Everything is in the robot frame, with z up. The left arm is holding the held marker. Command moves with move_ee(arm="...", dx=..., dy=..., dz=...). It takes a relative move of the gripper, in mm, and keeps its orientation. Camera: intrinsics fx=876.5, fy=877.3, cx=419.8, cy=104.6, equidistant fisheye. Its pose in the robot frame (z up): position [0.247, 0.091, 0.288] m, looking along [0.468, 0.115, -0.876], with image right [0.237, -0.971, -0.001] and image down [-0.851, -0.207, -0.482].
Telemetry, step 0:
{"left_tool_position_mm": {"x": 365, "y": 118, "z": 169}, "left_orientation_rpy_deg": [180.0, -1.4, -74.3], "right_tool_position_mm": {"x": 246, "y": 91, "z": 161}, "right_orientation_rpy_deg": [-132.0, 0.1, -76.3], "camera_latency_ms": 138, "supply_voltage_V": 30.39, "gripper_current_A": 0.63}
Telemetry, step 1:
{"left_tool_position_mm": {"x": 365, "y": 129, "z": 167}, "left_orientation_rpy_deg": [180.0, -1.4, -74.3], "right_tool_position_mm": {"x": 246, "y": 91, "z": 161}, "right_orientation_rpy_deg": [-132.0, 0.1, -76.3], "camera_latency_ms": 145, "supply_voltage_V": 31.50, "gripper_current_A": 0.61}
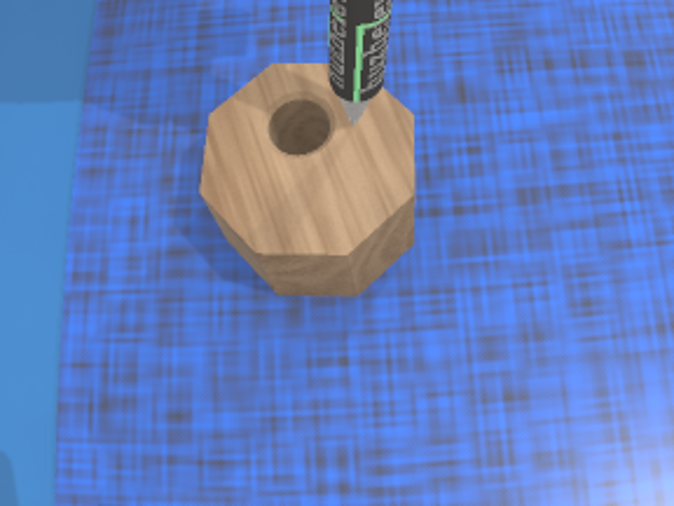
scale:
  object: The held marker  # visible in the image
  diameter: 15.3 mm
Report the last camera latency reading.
145 ms

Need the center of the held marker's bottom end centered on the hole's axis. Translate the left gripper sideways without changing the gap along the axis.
move_ee(arm="left", dx=-4, dy=17, dz=0)

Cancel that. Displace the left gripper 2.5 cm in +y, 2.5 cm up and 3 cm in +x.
move_ee(arm="left", dx=30, dy=25, dz=25)
